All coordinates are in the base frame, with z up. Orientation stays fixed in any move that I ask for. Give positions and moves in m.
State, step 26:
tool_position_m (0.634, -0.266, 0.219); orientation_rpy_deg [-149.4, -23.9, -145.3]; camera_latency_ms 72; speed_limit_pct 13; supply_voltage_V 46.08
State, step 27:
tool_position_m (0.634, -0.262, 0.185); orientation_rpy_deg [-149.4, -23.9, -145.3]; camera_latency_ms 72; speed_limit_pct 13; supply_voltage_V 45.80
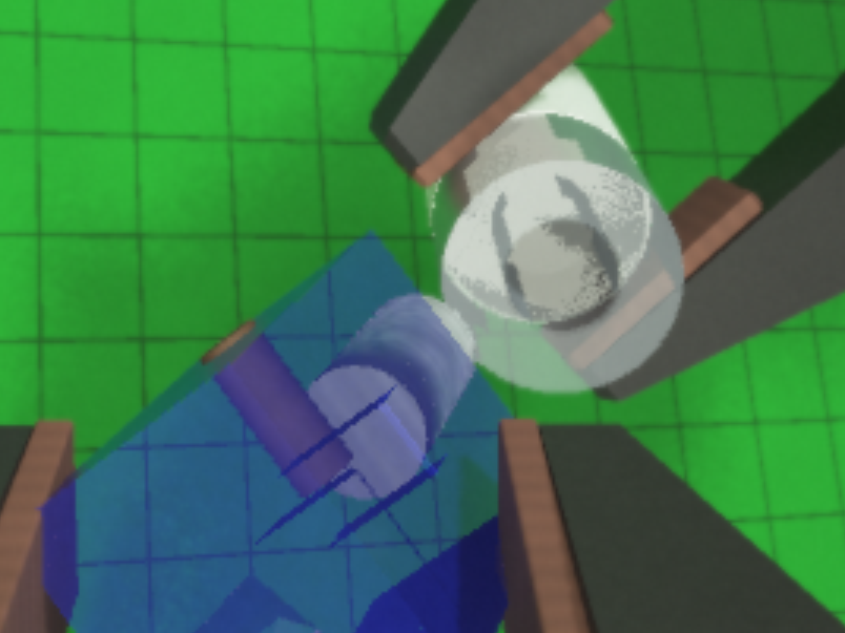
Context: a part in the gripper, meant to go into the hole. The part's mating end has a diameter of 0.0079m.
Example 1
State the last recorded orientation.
[-149.4, -23.9, -145.3]
